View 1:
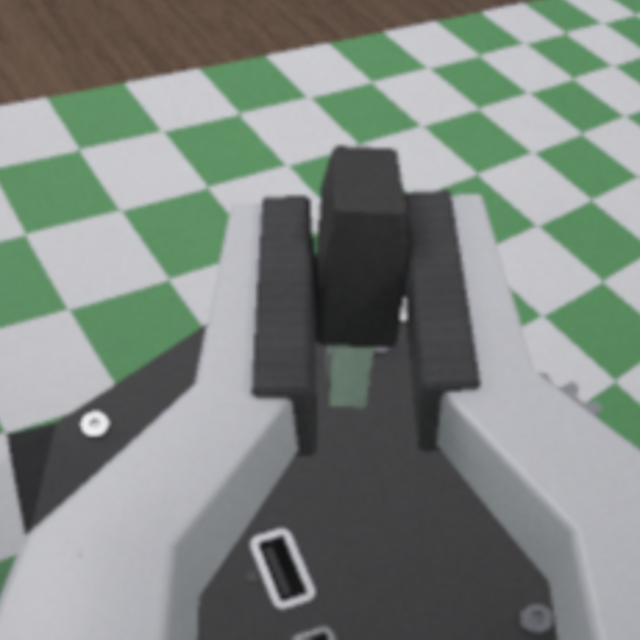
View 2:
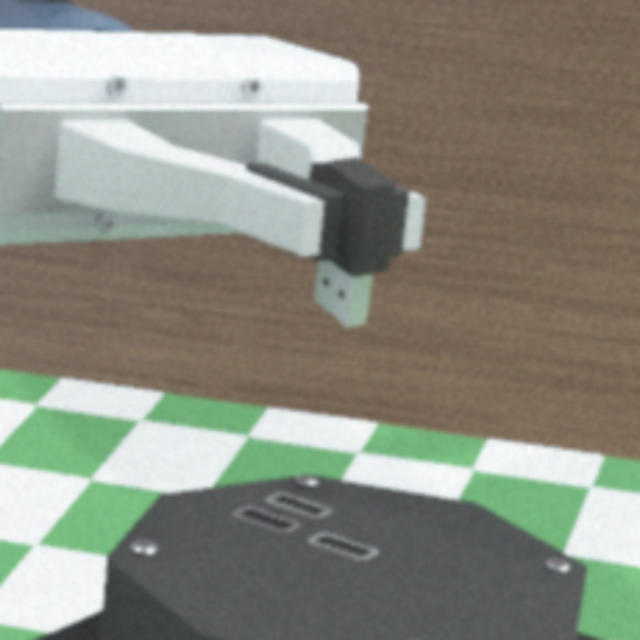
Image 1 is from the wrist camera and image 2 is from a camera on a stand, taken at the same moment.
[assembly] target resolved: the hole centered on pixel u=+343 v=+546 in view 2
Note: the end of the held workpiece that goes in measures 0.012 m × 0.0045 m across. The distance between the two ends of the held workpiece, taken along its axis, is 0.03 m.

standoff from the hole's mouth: 53.7 mm
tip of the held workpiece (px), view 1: (345,374)
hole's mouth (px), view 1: (282,568)
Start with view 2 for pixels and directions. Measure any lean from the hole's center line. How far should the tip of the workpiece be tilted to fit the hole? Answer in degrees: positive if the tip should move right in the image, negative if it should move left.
+2°
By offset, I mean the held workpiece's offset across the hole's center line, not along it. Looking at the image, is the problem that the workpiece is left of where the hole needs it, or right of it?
It's left of it.
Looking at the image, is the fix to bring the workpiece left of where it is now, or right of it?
The fix is to bring it right.
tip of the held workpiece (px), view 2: (339,311)
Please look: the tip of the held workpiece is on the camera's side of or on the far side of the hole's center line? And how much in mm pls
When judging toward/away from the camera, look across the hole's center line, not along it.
11.5 mm to the camera's side
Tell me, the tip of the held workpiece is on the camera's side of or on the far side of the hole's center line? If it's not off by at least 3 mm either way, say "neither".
camera's side
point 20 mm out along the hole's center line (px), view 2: (353,457)
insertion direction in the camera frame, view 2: [-0.12, 0.96, 0.26]
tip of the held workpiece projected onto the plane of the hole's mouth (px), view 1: (353,540)
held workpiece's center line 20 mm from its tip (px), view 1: (359,251)
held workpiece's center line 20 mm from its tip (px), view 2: (353,220)
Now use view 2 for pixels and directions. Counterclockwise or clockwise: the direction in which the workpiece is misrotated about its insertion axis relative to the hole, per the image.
clockwise
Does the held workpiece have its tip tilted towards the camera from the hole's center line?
no
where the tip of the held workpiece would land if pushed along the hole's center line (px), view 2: (310,563)
